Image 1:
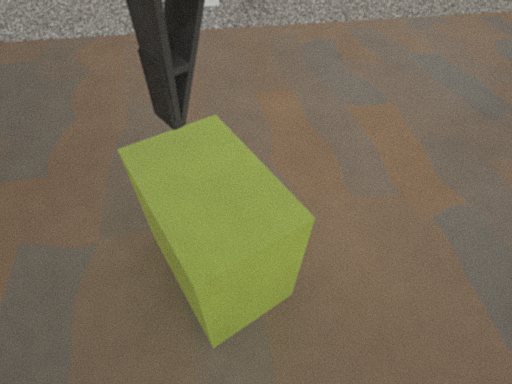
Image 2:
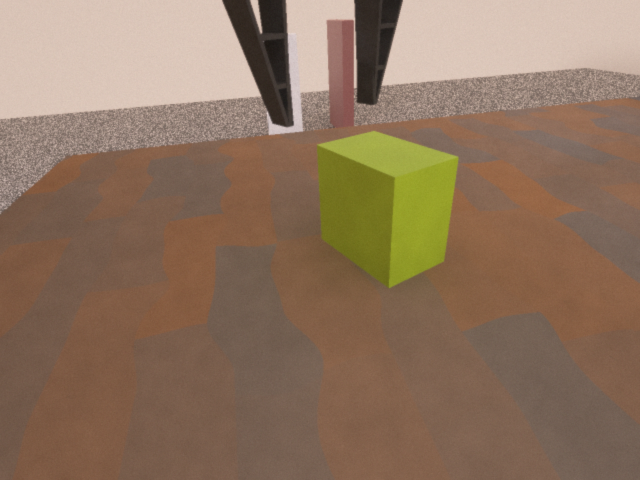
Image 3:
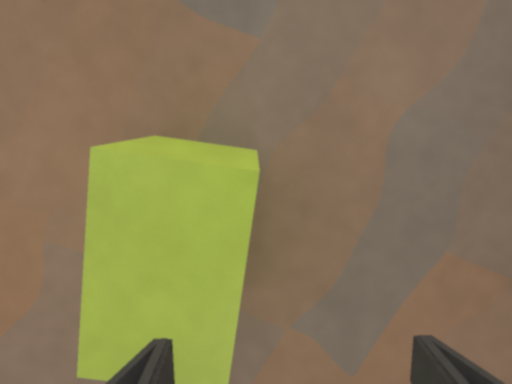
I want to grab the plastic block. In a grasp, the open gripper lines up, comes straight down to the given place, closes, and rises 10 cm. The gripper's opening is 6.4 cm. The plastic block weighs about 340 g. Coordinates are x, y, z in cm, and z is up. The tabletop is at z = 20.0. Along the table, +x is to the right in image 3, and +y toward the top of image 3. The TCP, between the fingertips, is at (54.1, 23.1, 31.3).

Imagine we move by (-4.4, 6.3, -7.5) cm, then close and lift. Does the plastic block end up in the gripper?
No.

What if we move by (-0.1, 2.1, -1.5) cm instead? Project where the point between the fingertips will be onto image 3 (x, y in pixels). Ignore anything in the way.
(284, 263)
